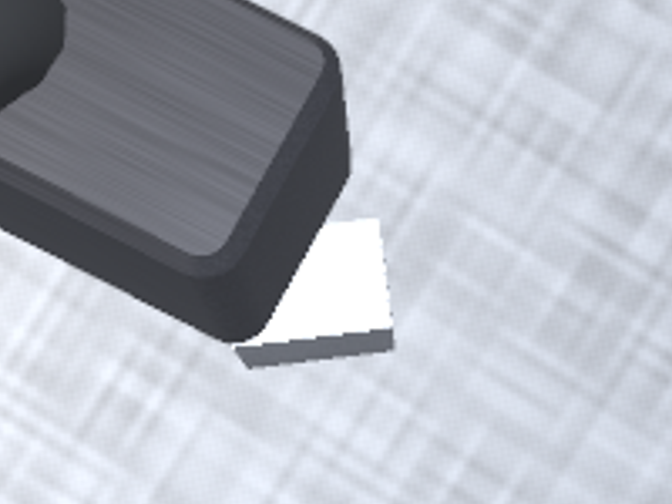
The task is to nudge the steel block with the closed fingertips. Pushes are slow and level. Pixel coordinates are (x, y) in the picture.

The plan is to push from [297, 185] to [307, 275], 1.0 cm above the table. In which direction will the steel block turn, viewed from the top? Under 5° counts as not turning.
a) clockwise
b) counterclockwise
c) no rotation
c
